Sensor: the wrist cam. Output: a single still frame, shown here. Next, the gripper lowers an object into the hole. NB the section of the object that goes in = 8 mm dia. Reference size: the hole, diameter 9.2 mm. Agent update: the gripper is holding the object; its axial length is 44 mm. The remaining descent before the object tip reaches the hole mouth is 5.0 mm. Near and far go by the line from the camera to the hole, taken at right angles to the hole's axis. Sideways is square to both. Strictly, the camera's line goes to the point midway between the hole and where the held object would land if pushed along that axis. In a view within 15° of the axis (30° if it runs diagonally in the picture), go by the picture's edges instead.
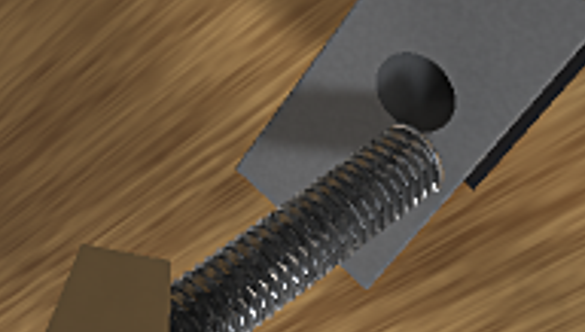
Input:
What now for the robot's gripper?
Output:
Swing the object's tail end 9.4° right and 18.0° closer to the camera, pivoting on its leading end. Move the object 4.5 mm left and 1.8 mm closer to the camera. Then push it straight in.
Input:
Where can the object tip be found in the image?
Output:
(416, 155)
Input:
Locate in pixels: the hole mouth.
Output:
(415, 92)
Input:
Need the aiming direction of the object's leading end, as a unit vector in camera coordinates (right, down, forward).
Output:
[0.71, -0.39, 0.59]
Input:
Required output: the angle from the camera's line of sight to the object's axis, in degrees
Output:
58.4°
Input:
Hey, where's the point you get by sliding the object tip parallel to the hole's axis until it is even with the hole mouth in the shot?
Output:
(437, 132)
